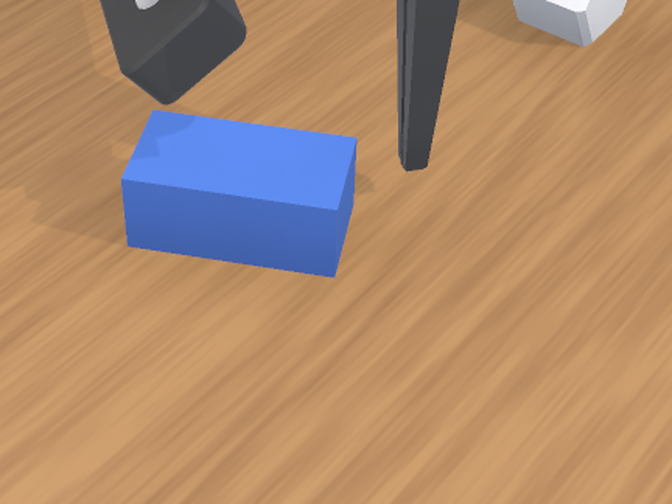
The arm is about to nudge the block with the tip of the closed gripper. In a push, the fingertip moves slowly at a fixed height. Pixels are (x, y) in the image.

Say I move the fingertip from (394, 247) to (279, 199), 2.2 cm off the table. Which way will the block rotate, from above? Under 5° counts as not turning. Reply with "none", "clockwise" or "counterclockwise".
none
